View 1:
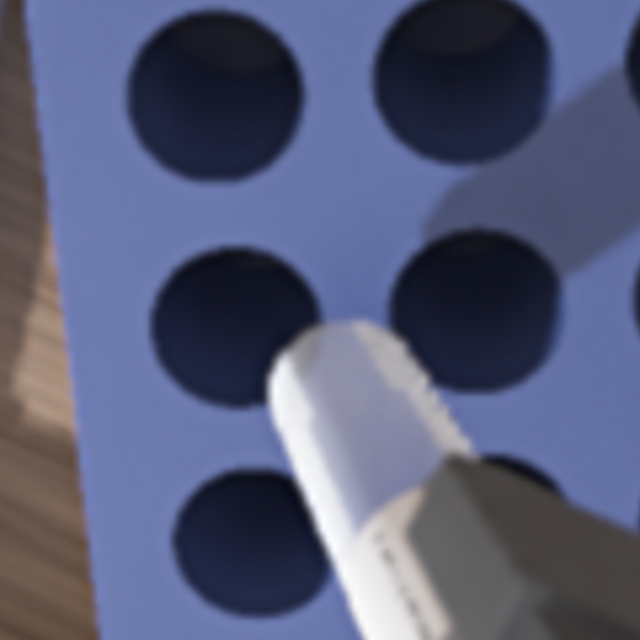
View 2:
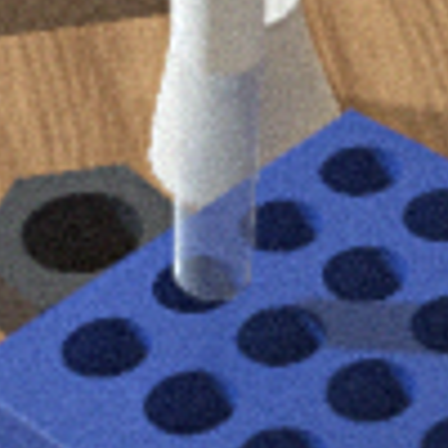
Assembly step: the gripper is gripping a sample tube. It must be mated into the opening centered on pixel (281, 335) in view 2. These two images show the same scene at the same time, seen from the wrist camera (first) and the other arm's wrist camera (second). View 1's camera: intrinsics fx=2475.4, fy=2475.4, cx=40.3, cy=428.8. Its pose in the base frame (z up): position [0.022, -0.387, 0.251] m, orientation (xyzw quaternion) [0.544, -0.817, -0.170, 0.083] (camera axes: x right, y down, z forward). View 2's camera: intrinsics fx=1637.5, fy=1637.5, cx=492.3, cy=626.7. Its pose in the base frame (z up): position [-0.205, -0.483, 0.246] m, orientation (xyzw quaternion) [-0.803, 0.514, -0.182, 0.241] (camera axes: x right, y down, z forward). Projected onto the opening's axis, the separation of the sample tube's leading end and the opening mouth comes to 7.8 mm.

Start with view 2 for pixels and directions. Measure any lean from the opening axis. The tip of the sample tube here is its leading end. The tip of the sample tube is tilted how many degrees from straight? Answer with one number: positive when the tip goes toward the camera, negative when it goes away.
-5°
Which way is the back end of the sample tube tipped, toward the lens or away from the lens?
Toward the lens
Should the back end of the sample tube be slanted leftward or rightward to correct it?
It should be slanted leftward.
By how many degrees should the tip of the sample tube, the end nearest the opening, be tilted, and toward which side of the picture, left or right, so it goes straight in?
9° to the right
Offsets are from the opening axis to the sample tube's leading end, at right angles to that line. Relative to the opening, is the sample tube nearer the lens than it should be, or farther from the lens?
Farther
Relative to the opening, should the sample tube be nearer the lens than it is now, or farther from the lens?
Nearer
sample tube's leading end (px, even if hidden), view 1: (343, 389)
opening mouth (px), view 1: (476, 312)
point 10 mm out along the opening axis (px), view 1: (480, 356)
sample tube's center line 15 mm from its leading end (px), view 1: (374, 446)
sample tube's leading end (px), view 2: (213, 277)
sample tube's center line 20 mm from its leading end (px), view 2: (216, 174)
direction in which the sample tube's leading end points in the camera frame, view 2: [-0.16, 0.57, 0.81]
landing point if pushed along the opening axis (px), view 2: (221, 316)
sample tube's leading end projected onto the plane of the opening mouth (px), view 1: (345, 354)
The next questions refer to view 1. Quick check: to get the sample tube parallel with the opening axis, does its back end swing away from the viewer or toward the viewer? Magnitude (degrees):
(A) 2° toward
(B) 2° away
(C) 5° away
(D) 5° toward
C
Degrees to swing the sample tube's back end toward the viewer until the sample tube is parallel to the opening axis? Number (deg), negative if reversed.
-5
